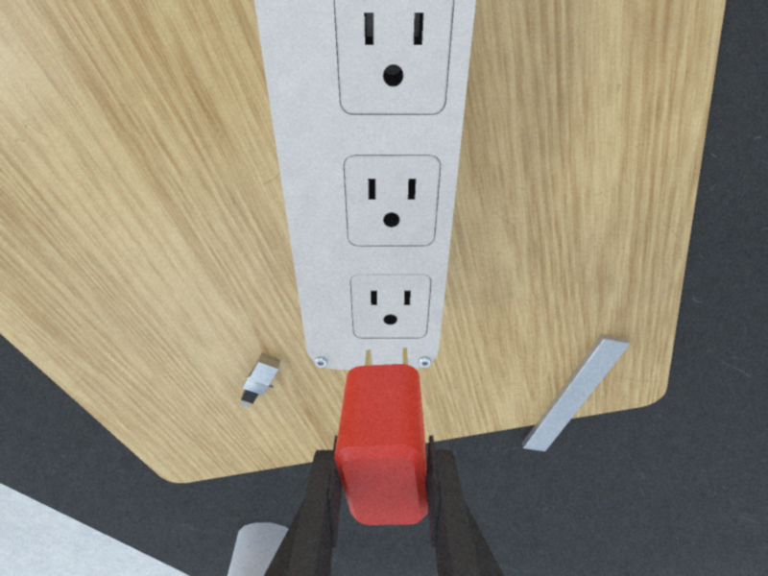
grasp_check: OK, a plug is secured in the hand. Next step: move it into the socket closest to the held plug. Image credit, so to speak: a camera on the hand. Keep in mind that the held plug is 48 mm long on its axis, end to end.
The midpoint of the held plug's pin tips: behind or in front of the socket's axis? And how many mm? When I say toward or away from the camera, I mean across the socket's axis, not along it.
7.9 mm behind
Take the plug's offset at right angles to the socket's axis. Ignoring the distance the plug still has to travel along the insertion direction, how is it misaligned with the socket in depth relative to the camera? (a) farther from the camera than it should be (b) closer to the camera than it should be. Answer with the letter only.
a
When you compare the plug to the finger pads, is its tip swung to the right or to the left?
Right
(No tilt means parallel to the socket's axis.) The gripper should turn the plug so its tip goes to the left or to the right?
So the tip goes to the left.
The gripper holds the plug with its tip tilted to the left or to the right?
The tip is tilted to the right.
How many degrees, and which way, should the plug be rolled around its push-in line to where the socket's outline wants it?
6° clockwise.
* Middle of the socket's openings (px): (390, 308)
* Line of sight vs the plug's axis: 46°
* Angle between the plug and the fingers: 7°
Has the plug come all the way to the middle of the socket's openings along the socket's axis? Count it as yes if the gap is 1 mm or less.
No
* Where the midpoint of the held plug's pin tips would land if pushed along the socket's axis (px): (388, 323)
